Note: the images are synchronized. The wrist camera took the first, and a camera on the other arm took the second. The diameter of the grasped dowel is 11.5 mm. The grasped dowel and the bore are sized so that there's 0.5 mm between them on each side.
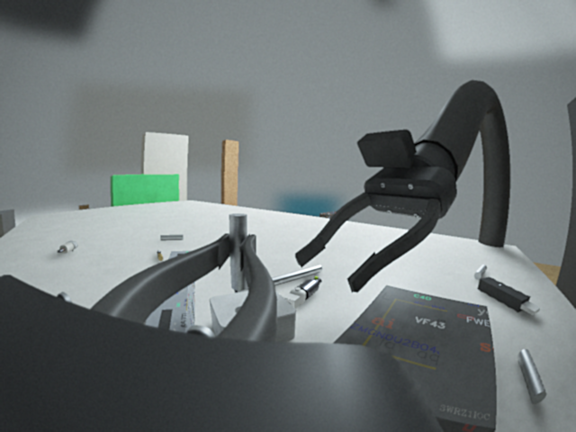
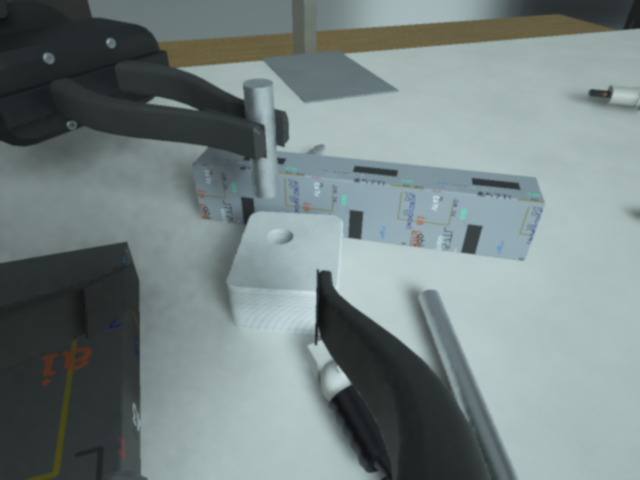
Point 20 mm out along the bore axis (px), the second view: (278, 200)
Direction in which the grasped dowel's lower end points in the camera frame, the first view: [-0.03, 0.99, 0.16]

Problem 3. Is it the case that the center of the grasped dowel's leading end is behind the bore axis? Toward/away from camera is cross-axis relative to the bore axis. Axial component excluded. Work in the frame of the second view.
Yes

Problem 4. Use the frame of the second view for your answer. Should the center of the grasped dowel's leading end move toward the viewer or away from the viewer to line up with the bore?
Toward
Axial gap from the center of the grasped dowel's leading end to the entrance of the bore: 22.1 mm
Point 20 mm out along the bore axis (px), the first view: (241, 285)
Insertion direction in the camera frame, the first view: [-0.03, 0.99, 0.16]
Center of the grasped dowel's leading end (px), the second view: (265, 191)
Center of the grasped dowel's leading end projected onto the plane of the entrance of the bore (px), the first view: (241, 314)

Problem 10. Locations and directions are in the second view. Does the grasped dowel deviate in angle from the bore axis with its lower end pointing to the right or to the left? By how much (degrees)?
0°
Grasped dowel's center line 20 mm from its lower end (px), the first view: (238, 258)
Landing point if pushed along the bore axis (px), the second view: (269, 232)
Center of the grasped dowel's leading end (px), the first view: (239, 286)
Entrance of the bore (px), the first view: (242, 310)

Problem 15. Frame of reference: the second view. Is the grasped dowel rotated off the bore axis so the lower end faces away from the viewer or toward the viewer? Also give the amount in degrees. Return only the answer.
0°
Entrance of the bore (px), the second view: (280, 236)
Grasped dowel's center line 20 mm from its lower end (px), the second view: (262, 150)
